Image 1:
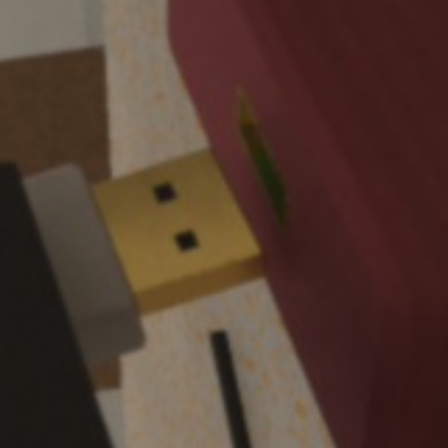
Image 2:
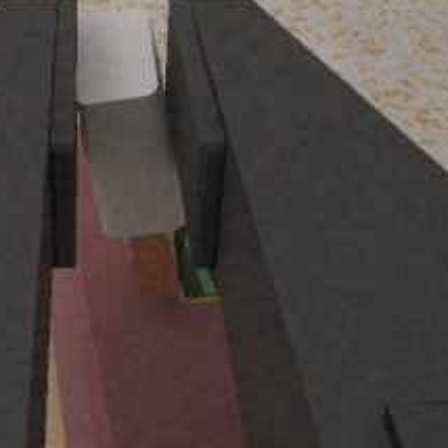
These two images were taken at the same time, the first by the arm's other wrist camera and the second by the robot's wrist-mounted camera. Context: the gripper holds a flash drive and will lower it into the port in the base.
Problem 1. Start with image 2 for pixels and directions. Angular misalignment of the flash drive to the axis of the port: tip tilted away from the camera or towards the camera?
away
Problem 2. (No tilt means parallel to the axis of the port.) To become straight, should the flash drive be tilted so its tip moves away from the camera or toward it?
It should be tilted so its tip moves toward the camera.
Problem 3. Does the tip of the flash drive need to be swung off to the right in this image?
No.
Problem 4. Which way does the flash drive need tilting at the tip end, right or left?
Left
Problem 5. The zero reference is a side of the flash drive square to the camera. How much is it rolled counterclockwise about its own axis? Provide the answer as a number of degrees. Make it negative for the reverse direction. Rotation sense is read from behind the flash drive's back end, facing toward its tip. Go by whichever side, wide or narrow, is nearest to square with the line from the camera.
-4
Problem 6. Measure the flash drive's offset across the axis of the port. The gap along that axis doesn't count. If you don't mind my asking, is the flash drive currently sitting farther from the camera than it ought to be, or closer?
closer
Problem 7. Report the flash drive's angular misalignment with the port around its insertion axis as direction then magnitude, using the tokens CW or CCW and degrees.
CW 8
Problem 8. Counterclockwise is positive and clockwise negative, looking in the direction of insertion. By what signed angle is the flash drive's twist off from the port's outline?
-8°
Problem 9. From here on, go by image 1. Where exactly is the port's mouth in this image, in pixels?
(261, 157)
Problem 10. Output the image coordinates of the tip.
(239, 209)
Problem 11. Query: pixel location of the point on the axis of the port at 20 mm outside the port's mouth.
(38, 189)
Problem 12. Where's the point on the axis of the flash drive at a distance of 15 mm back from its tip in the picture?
(81, 261)
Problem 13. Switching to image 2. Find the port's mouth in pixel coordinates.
(192, 259)
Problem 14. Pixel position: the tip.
(156, 256)
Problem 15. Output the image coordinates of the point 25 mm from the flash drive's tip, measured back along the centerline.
(120, 86)
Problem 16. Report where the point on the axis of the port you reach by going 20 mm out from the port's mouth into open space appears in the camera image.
(202, 117)
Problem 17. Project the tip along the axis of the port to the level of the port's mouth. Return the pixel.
(155, 271)
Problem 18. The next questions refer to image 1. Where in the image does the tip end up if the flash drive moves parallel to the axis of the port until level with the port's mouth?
(264, 206)
